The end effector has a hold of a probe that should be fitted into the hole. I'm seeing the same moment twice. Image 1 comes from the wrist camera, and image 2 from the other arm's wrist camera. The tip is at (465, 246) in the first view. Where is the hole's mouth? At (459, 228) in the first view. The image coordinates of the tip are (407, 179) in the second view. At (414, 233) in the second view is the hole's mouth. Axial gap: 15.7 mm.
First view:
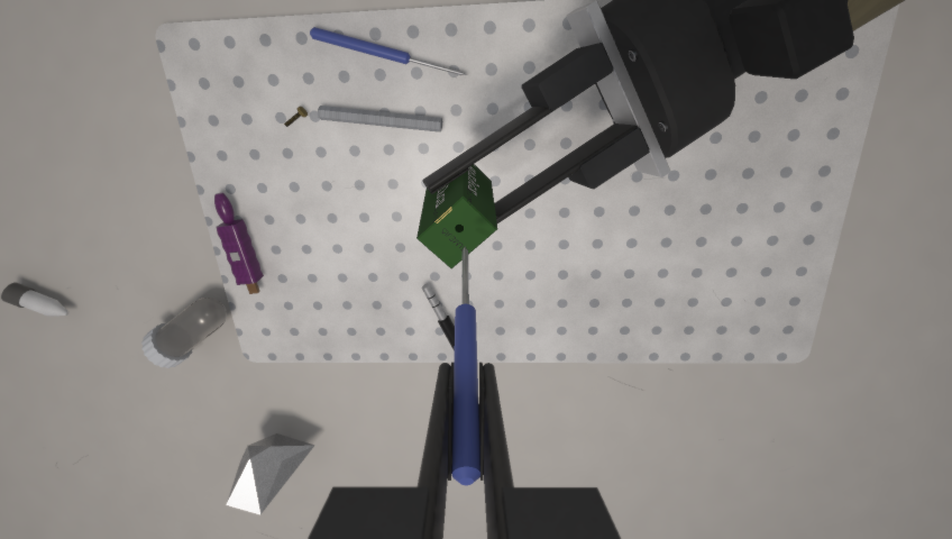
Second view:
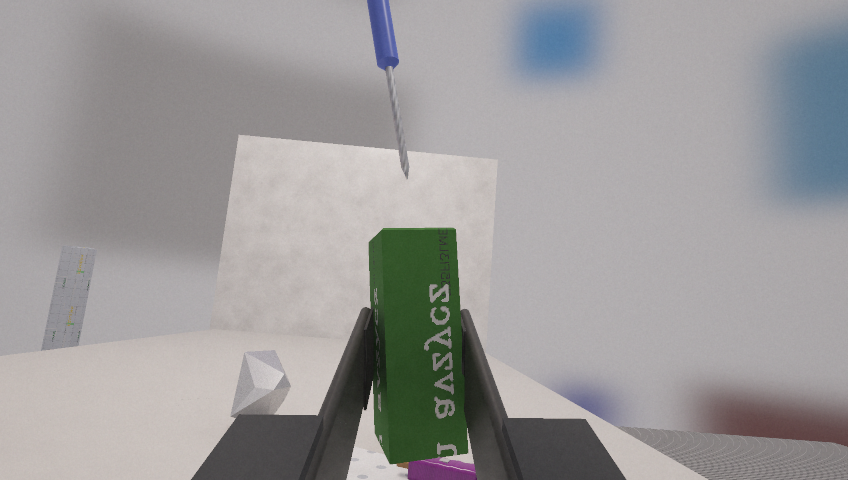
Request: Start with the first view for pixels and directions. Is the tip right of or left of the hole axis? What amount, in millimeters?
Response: 2.3 mm right
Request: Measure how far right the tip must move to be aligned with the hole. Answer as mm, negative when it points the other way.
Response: -2.3
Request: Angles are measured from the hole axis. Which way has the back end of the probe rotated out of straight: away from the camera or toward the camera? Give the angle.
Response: Away from the camera, 8°
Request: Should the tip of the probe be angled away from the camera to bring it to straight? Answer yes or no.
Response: yes
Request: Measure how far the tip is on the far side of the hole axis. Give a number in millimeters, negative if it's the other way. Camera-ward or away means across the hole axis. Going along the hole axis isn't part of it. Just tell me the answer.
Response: +0.2
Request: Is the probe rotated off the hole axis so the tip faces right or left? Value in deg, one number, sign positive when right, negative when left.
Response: 0
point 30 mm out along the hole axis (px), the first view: (458, 264)
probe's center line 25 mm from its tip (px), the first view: (465, 287)
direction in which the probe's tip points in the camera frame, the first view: [-0.02, -0.60, 0.80]
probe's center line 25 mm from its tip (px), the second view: (394, 100)
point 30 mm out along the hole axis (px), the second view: (410, 133)
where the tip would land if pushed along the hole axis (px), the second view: (409, 232)
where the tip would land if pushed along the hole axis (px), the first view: (465, 229)
